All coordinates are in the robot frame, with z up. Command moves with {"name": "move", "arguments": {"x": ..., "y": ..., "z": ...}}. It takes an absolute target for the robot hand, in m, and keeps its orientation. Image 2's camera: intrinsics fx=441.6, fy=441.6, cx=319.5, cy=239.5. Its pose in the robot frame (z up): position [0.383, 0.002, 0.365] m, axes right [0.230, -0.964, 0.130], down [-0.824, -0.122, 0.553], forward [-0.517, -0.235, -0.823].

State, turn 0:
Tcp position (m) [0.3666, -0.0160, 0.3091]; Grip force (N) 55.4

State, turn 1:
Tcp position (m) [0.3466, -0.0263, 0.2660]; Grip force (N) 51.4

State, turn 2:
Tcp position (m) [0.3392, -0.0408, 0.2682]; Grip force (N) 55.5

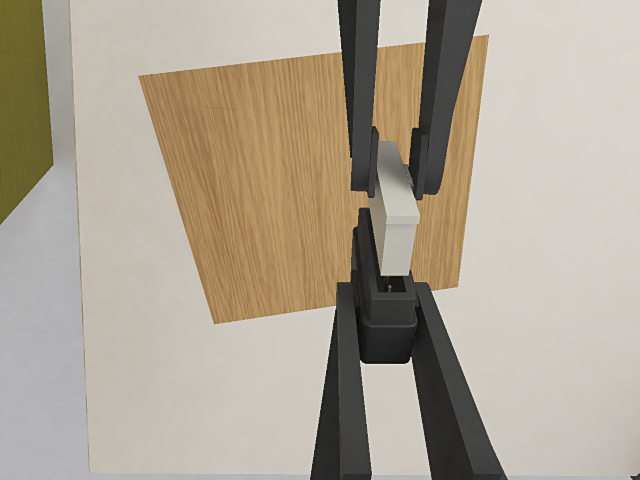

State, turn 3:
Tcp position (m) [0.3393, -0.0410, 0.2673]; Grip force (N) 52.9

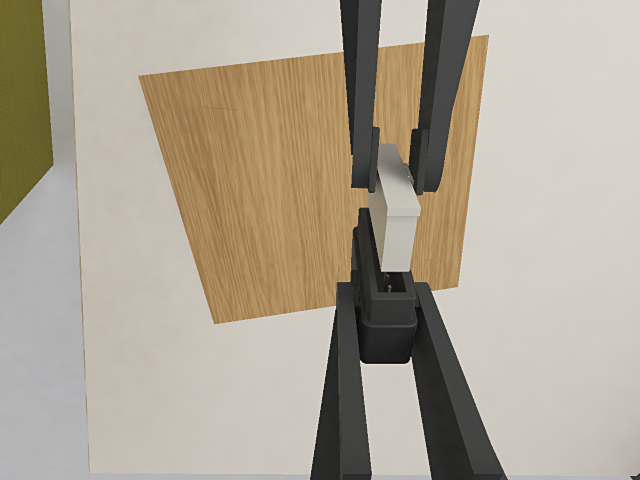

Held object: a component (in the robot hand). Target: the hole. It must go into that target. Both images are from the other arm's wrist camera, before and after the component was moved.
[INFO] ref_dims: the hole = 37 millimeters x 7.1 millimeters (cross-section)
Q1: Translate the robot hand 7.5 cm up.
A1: {"name": "move", "arguments": {"x": 0.3393, "y": -0.0410, "z": 0.3423}}
